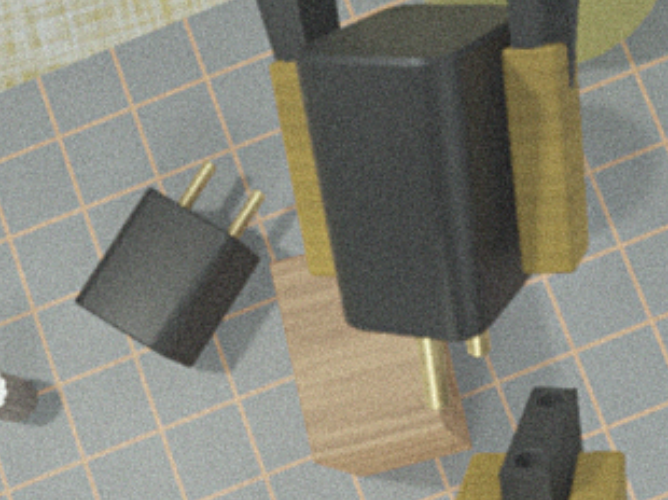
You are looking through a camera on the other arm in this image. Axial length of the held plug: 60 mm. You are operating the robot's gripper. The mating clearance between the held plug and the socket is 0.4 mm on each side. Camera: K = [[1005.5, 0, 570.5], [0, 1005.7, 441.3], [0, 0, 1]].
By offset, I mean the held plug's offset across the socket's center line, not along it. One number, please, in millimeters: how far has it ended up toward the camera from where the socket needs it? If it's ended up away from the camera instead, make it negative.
-11.5 mm

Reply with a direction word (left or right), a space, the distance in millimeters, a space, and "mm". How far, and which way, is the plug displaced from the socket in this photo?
left 12.7 mm

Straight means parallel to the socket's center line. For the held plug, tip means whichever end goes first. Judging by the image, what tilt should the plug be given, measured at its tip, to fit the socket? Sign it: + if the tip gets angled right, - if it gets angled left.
3°

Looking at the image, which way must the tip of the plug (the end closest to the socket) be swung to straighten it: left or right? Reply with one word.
right

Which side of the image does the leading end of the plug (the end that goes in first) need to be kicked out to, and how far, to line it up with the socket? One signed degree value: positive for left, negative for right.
-3°

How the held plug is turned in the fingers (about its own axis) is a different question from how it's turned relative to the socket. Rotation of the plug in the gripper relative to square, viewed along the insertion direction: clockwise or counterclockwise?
Clockwise

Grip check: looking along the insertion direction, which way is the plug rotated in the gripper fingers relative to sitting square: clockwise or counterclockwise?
Clockwise

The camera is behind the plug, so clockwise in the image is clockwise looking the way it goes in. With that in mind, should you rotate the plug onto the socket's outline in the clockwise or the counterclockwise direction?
Rotate it in the counterclockwise direction.

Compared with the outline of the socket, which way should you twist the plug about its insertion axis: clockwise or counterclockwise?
Twist it counterclockwise.

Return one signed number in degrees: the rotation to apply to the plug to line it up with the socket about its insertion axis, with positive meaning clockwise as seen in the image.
-8
